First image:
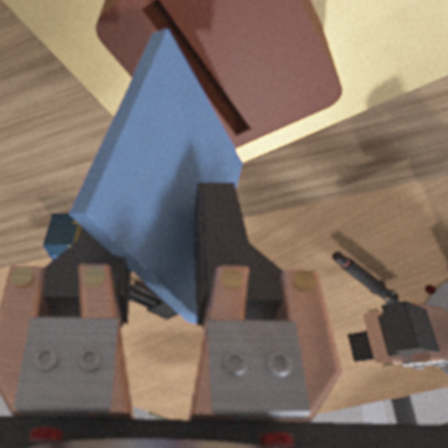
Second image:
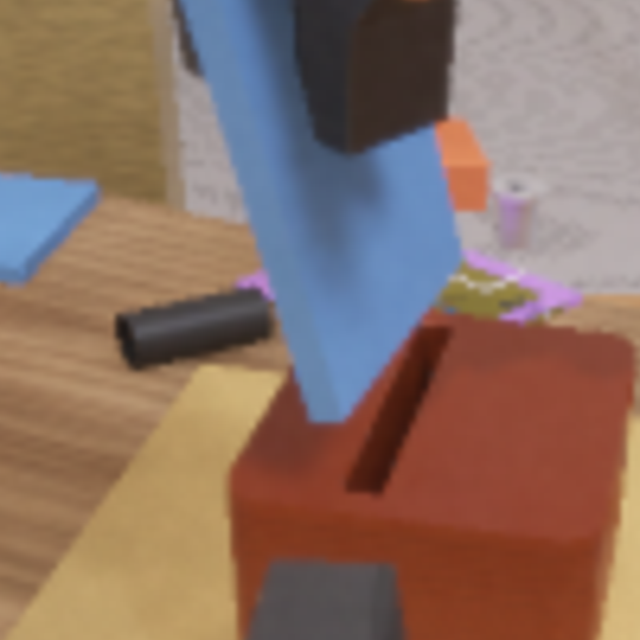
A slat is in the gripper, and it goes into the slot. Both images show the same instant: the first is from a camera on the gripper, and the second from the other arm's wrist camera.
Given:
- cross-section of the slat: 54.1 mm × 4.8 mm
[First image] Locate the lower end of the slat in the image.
(203, 105)

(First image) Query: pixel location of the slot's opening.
(201, 75)

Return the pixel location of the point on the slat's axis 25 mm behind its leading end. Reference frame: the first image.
(182, 168)

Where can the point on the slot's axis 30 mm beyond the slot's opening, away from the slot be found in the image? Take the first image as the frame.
(199, 137)

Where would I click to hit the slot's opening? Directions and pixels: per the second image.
(402, 400)

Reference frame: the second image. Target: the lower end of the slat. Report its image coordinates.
(395, 335)

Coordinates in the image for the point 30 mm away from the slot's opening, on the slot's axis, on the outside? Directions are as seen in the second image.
(403, 214)

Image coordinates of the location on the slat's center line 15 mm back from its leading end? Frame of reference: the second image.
(369, 239)

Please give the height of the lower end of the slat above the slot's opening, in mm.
12.2

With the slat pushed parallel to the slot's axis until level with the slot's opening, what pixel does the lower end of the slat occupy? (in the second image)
(394, 407)

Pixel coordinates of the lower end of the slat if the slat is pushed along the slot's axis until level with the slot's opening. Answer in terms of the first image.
(203, 82)

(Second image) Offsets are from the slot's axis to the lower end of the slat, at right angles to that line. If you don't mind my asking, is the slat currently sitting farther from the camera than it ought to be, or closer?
closer

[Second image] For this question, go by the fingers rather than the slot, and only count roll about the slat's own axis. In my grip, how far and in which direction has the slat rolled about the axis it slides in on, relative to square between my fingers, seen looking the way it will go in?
30° counterclockwise

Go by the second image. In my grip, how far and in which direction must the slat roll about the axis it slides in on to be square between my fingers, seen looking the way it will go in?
30° clockwise

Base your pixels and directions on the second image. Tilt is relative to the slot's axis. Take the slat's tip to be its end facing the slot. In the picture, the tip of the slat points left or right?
right

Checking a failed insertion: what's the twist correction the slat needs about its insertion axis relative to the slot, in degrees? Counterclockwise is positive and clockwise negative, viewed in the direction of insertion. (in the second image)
7°

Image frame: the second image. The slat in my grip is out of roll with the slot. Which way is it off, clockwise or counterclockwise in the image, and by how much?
Clockwise, by 7°.

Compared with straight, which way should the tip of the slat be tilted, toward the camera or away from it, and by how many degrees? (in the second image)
Away from the camera, 3°

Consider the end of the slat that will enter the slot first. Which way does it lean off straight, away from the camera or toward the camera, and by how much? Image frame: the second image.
Toward the camera, 3°
